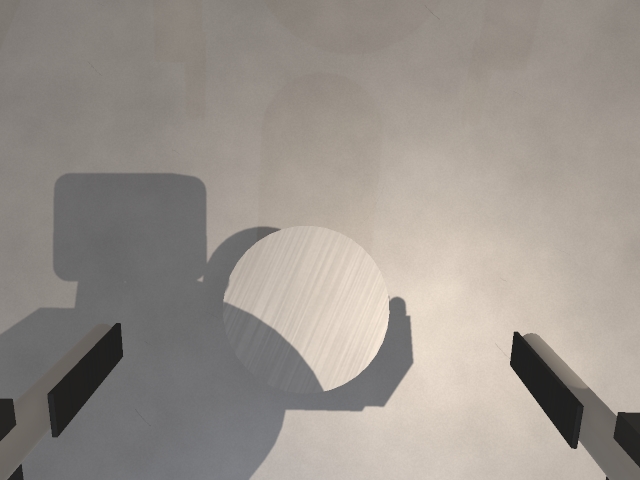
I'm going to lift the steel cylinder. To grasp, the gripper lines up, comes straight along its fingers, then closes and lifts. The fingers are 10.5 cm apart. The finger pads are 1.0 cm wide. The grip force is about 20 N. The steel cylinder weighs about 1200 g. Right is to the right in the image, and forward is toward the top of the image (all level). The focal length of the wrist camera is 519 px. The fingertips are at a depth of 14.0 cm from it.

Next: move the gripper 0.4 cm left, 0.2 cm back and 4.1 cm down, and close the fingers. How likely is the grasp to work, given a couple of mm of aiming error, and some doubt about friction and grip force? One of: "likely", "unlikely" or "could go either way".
could go either way

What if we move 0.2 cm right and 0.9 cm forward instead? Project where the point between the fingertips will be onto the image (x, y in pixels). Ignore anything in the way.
(323, 310)

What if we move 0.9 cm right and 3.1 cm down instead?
(345, 335)

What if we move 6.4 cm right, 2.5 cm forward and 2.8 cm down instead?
(511, 260)

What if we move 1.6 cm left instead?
(257, 343)

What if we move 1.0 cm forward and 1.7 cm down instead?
(317, 306)

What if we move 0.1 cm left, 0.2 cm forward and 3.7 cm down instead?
(315, 326)
